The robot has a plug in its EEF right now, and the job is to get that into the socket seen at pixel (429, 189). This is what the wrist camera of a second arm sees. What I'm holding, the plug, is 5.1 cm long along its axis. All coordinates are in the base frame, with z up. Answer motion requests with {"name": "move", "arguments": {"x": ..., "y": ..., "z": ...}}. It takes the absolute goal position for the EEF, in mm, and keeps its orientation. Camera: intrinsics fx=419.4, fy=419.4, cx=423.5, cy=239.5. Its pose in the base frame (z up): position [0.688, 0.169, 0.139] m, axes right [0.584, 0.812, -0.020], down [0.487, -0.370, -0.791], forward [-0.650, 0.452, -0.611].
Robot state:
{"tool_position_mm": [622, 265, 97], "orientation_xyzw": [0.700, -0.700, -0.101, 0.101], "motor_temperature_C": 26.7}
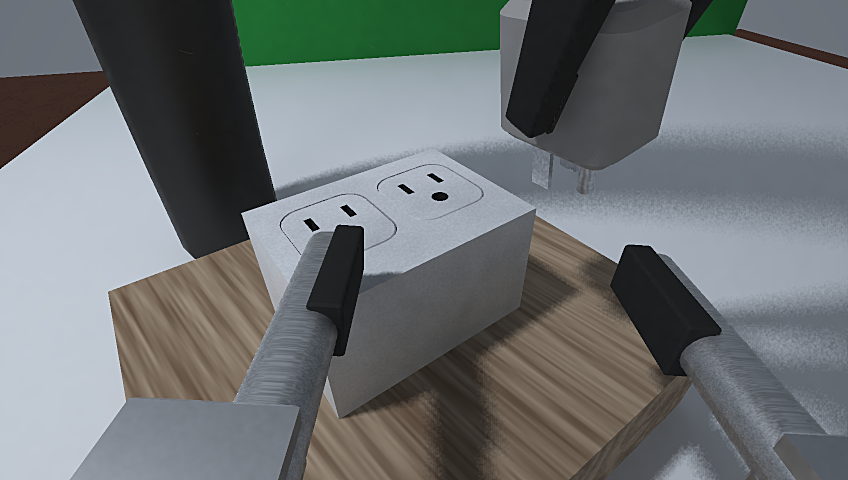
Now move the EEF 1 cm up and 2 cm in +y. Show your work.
Now at [622, 265, 97]
Move by [0, 20, 10]
x: 622 + 0 = 622
y: 265 + 20 = 285
z: 97 + 10 = 107
Final answer: {"name": "move", "arguments": {"x": 622, "y": 285, "z": 107}}
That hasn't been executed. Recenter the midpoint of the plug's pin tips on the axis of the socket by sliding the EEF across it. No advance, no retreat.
{"name": "move", "arguments": {"x": 587, "y": 238, "z": 97}}
